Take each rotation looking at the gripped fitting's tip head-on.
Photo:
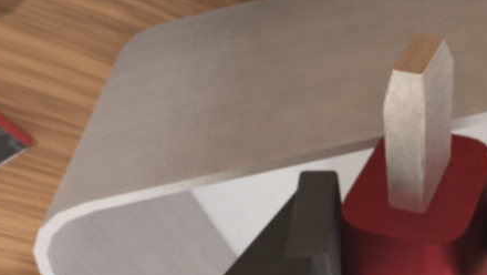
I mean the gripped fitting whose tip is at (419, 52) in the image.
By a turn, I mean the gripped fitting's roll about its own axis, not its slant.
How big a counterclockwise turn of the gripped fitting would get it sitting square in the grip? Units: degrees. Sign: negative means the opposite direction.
19
